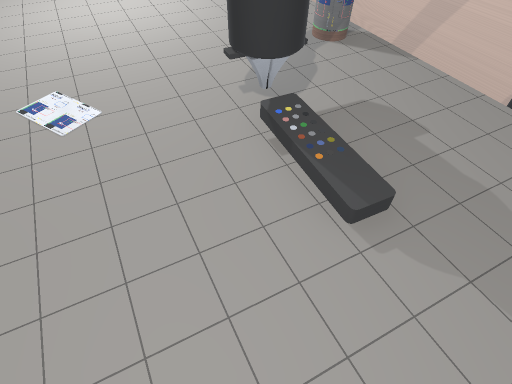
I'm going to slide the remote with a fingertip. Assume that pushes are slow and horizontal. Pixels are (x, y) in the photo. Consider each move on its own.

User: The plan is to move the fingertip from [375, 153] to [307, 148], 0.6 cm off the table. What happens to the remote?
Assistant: It slides along with almost no turn.

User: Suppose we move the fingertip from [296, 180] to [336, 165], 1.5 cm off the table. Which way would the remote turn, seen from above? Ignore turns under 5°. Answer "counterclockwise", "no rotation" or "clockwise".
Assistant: counterclockwise

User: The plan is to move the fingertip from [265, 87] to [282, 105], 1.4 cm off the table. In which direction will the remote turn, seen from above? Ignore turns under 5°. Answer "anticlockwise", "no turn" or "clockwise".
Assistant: no turn

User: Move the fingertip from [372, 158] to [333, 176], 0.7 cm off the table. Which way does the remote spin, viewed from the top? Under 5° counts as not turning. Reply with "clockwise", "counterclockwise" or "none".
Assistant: clockwise

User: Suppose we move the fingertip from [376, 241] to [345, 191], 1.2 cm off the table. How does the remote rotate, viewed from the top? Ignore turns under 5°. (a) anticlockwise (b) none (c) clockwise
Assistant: b

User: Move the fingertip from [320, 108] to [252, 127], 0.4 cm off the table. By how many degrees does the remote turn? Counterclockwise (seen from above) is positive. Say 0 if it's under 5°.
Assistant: 38
